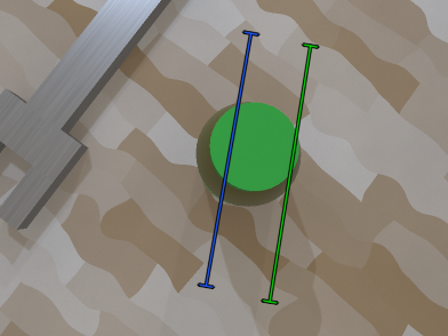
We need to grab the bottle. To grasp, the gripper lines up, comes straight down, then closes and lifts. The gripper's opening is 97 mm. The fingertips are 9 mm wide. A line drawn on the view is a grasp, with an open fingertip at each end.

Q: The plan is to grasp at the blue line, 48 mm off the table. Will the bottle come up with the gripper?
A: Yes.
